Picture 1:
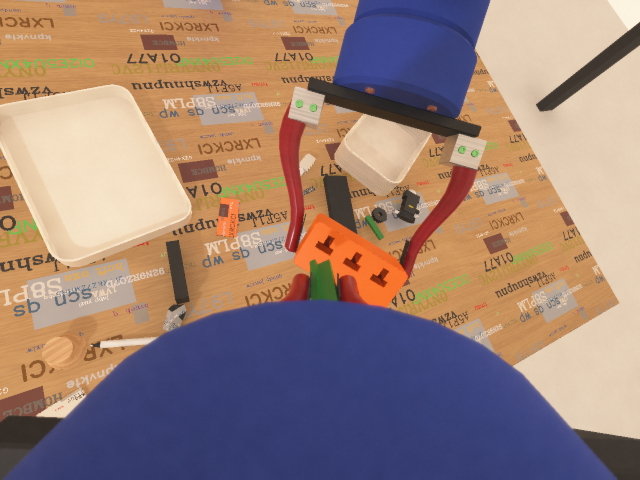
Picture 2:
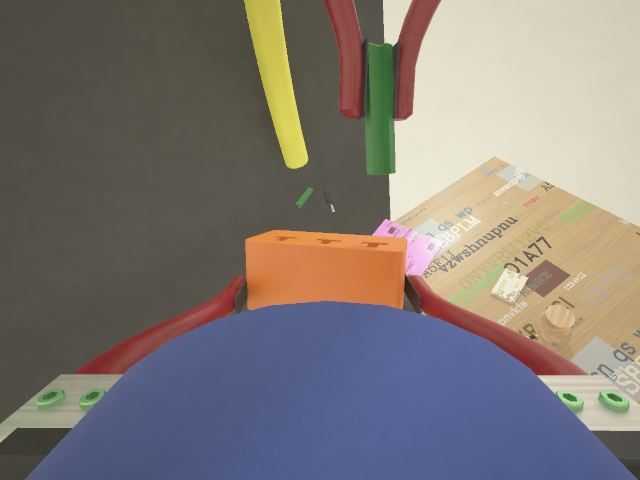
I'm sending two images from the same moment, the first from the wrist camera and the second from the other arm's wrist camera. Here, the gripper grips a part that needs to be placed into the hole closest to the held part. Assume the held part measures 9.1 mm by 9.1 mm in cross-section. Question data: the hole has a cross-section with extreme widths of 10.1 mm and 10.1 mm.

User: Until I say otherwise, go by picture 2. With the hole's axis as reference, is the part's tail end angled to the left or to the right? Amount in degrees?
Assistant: 4.6° left
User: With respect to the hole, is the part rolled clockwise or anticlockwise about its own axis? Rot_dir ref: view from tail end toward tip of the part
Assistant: clockwise
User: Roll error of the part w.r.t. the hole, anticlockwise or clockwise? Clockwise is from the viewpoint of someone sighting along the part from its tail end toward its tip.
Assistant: clockwise
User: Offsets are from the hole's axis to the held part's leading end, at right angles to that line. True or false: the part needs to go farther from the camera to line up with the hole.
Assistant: False
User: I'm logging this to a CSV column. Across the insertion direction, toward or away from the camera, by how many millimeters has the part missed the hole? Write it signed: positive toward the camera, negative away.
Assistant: -4.5
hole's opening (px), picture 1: (327, 244)
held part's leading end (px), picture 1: (321, 265)
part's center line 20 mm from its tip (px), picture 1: (324, 281)
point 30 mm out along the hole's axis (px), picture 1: (326, 260)
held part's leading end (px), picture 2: (378, 174)
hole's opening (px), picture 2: (373, 244)
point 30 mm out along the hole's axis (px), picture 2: (376, 163)
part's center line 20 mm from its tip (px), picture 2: (376, 119)
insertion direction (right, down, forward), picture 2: [-0.01, 0.98, 0.20]
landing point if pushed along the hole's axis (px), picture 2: (375, 242)
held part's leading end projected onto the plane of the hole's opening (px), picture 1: (322, 250)
